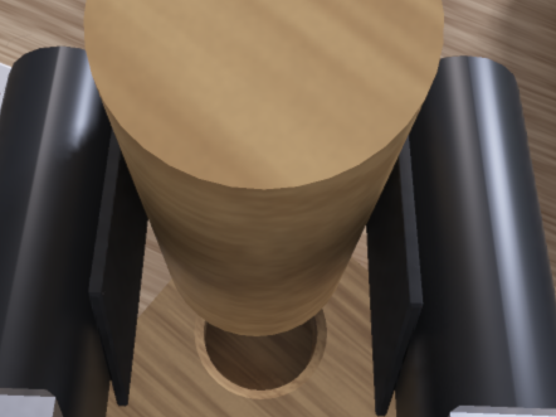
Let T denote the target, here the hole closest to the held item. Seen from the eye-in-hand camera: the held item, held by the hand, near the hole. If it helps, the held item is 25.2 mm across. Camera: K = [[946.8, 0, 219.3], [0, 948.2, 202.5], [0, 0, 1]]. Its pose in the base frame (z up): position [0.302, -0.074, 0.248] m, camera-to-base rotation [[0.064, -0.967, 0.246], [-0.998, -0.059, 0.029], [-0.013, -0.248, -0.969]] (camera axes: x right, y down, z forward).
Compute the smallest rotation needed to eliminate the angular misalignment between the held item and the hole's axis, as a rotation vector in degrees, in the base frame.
[1, -2, 0]

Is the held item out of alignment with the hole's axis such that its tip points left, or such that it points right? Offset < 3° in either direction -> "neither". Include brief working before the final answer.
Tip at [255, 246]
50 mm back along its center line: [259, 115]
If it were straight, that would be at [269, 131]
The difference has a component of 9.3 px left
At about 11.24 px/mm, that's 9.3 / 11.24 = 0.8 mm
Its tail end leans asin(0.8 / 50) = 1° that way, so its tip points right
=> neither

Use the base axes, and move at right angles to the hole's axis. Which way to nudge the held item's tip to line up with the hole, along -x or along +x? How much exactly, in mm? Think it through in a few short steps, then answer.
Move right ≈ 3.1 mm, along [0.06, -1.00, 0.00]
Move down in the image ≈ 2.0 mm, along [-1.00, -0.06, 0.00]
x: 3.1 × 0.06 + 2.0 × -1.0 = -1.8 mm
=> 1.8 mm -x

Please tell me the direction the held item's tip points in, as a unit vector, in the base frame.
[-0.03, -0.02, -1.00]

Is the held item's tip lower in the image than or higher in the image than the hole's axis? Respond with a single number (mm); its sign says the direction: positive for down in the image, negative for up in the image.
-2.0

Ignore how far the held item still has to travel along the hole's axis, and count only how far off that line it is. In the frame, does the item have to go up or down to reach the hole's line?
It has to go down in the frame.

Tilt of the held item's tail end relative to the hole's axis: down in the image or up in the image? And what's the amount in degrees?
2° up

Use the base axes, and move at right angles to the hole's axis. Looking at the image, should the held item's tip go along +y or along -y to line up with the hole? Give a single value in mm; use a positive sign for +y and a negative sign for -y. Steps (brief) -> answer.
Move right ≈ 3.1 mm, along [0.06, -1.00, 0.00]
Move down in the image ≈ 2.0 mm, along [-1.00, -0.06, 0.00]
y: 3.1 × -1.0 + 2.0 × -0.06 = -3.2 mm
=> -3.2

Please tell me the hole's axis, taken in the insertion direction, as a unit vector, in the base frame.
[0.00, 0.00, -1.00]

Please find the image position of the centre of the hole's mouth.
[260, 331]

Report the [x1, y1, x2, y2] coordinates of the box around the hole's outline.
[203, 274, 318, 389]

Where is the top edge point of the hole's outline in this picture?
[260, 274]

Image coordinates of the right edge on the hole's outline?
[318, 331]

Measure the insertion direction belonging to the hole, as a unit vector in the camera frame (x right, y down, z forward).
[0.01, 0.25, 0.97]

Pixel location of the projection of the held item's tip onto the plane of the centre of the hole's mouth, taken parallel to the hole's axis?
[246, 322]

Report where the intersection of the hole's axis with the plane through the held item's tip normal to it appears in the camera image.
[278, 260]
